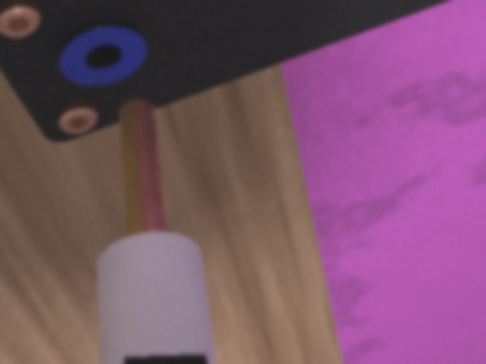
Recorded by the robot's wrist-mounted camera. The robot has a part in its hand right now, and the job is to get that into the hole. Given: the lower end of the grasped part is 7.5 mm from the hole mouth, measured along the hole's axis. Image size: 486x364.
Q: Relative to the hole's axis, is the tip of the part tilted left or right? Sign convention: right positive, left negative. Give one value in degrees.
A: 6
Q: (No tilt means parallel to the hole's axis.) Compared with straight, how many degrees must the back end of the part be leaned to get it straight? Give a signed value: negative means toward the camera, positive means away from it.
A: +2°
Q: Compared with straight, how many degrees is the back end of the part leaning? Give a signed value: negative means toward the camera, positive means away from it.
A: -2°
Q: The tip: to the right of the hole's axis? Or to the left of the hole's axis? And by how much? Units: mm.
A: 2.6 mm right
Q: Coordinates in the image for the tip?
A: (136, 106)
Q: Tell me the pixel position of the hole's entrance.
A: (103, 56)
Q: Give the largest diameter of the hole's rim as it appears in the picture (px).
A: 38
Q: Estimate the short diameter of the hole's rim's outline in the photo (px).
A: 24
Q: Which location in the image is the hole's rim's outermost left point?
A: (84, 61)
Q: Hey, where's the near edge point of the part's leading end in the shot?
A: (135, 98)
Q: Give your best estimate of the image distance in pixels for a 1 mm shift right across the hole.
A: 8.4
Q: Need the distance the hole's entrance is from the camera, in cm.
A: 12.2 cm
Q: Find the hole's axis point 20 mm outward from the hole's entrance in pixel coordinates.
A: (133, 214)
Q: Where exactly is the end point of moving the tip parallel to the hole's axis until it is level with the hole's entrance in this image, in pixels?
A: (125, 52)
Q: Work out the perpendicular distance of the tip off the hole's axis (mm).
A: 2.6
